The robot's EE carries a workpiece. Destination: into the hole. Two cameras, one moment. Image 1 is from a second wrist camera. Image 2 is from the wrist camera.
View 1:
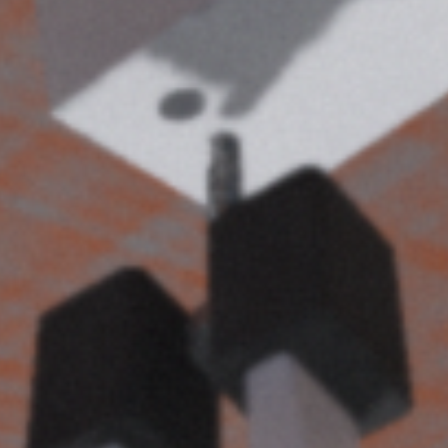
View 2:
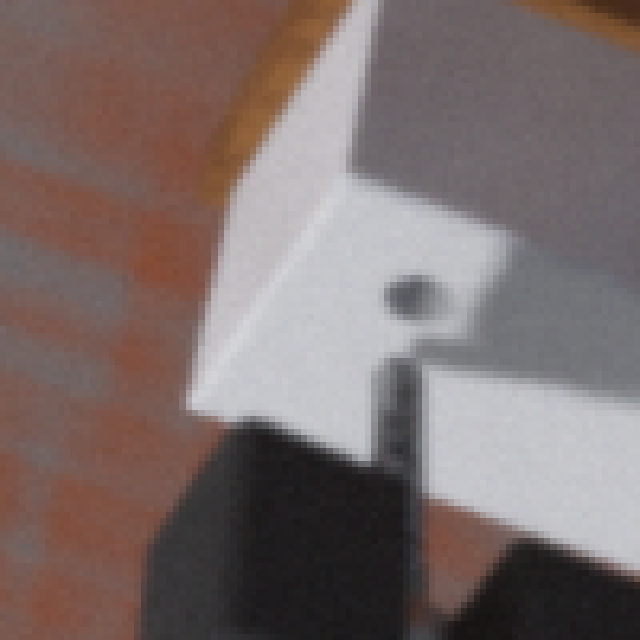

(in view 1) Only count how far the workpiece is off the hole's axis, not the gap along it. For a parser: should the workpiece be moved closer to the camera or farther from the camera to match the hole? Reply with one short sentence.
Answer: It should be moved closer to the camera.
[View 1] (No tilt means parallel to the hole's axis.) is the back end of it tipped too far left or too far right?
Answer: left
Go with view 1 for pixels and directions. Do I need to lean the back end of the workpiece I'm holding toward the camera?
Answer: No.
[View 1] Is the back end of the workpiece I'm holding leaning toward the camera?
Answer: Yes.
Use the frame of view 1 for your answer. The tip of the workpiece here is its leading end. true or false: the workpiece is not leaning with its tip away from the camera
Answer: false
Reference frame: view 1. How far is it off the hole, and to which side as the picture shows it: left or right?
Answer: 2.5 mm to the right
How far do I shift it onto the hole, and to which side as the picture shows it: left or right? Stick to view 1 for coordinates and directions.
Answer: 2.5 mm to the left
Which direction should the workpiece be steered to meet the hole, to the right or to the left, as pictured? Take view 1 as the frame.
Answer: It should be steered to the left.
